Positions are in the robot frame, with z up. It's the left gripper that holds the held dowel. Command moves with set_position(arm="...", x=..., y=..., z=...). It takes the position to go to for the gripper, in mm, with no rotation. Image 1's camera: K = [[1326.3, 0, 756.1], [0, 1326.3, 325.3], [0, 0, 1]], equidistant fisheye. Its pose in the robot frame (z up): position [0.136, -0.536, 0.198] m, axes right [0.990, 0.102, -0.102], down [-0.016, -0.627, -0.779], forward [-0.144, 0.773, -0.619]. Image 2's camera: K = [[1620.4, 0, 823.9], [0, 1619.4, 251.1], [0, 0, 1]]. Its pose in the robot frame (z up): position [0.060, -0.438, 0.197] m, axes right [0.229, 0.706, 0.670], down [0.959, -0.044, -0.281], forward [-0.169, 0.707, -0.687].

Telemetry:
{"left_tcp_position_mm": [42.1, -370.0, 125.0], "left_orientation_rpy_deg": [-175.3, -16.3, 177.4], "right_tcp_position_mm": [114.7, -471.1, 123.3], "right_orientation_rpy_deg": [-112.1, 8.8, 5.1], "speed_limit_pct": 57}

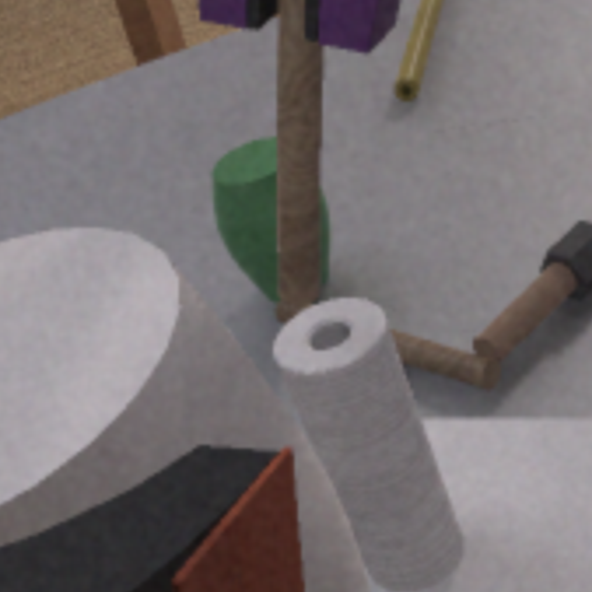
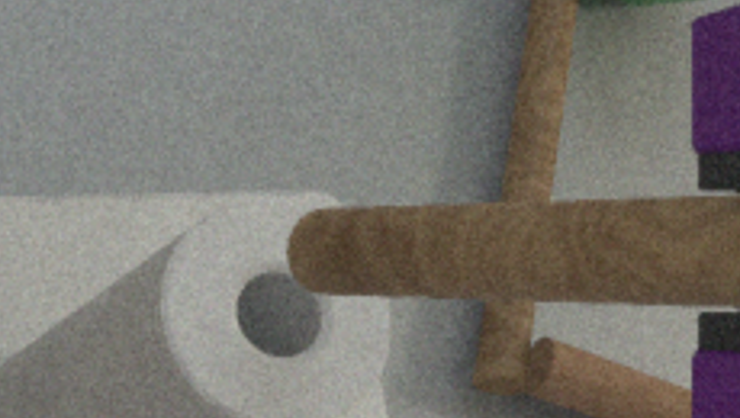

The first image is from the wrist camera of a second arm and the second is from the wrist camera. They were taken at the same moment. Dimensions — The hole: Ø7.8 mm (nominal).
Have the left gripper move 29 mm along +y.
set_position(arm="left", x=42.1, y=-341.0, z=125.0)
